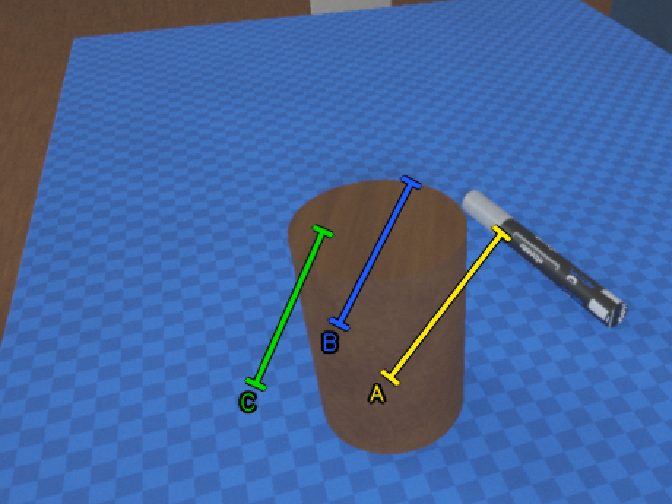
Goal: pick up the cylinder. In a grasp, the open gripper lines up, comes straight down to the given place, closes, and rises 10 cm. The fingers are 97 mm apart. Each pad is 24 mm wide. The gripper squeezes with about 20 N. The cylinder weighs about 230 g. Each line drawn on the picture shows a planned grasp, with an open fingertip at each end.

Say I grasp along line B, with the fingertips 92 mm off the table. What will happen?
It's held firmly, and lifts cleanly.
